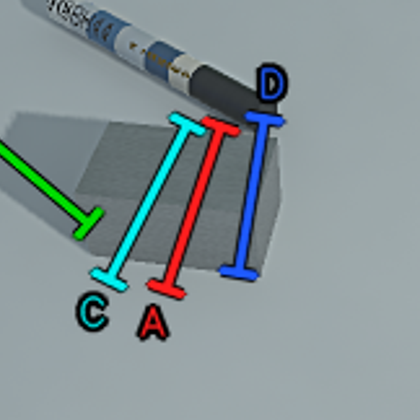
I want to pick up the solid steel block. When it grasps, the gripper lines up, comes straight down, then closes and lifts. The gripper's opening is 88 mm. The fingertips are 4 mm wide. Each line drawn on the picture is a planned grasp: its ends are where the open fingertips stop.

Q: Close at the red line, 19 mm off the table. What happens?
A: It's held firmly, and lifts cleanly.
